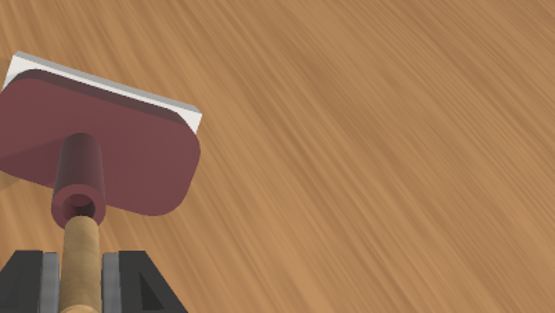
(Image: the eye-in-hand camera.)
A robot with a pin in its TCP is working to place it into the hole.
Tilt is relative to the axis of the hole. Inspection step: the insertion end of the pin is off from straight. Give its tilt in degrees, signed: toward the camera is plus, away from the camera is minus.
3°

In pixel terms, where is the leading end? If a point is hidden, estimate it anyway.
(81, 229)

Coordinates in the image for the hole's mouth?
(78, 209)

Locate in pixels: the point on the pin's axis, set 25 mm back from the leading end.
(80, 299)

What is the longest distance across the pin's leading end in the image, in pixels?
29 px

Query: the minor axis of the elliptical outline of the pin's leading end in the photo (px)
25 px

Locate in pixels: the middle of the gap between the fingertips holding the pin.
(80, 280)

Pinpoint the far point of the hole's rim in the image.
(77, 224)

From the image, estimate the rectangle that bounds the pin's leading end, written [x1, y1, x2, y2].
[67, 216, 96, 241]

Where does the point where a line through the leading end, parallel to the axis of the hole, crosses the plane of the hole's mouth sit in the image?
(82, 209)

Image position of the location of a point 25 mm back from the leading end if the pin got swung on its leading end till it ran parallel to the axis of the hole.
(79, 292)

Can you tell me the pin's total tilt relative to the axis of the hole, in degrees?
3 degrees

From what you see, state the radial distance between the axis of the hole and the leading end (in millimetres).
0.8 mm
